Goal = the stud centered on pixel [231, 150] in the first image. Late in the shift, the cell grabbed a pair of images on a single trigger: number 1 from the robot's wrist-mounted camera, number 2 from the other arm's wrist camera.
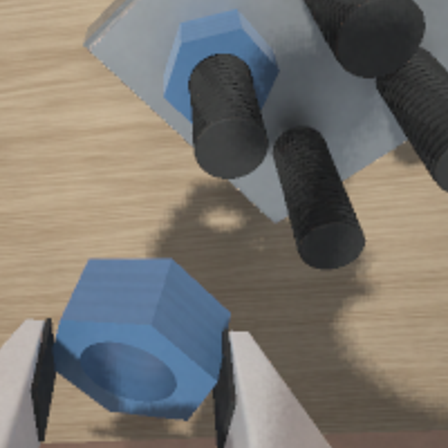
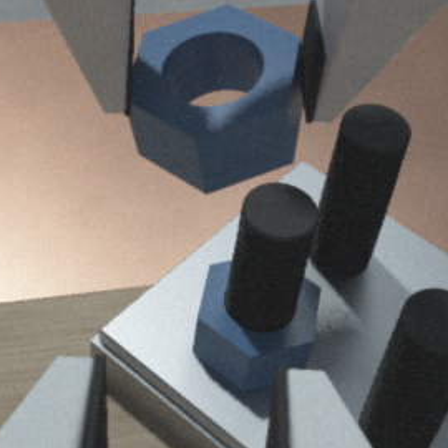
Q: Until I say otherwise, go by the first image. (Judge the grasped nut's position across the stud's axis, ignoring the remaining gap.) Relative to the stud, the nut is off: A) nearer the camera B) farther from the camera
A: B
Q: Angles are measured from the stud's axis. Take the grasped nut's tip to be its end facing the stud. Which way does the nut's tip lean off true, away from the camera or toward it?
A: Toward
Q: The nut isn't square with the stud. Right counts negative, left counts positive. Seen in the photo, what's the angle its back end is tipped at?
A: 14°
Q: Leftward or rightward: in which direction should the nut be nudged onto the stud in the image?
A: Rightward
